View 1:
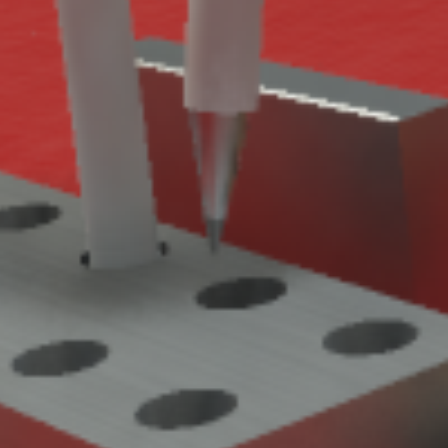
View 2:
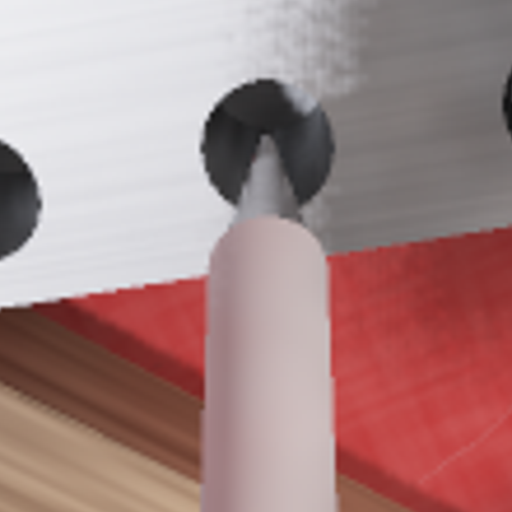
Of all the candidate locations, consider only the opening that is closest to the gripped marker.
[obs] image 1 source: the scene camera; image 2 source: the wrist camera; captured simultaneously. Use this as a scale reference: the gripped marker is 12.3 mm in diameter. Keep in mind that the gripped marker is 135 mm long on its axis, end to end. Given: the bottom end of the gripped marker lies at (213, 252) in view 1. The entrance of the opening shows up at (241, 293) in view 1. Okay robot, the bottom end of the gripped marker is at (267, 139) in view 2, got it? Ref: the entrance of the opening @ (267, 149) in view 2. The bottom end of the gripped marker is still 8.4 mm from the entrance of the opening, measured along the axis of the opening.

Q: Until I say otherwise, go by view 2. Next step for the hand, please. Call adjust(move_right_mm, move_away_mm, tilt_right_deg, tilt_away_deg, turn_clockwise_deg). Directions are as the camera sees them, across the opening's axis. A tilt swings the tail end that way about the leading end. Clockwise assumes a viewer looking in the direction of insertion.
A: adjust(0.1, 4.1, -1, -10, 0)
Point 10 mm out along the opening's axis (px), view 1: (234, 237)
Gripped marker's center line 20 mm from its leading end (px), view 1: (219, 135)
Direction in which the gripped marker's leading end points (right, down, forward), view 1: [-0.07, 0.99, 0.13]
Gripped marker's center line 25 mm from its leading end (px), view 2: (267, 271)
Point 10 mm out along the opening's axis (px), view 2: (267, 182)
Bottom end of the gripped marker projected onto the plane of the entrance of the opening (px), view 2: (267, 113)
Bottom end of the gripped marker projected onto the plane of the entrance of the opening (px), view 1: (219, 299)
